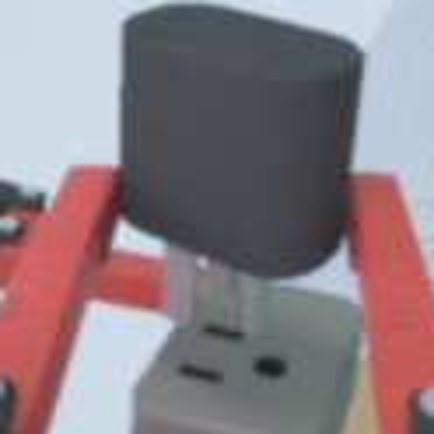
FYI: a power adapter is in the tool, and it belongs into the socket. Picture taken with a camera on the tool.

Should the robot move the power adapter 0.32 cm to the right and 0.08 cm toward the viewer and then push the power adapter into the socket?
No. Roll the power adapter 16° anticlockwise, as seen from its rear end. Then make that move, and push it straight in.
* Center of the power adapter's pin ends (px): x=223, y=316
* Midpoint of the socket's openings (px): x=239, y=358
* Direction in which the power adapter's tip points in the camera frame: [-0.07, 0.90, 0.43]
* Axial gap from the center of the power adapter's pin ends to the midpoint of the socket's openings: 0.84 cm
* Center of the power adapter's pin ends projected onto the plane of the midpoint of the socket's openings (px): x=221, y=354
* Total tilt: 0°
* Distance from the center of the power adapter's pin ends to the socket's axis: 0.33 cm
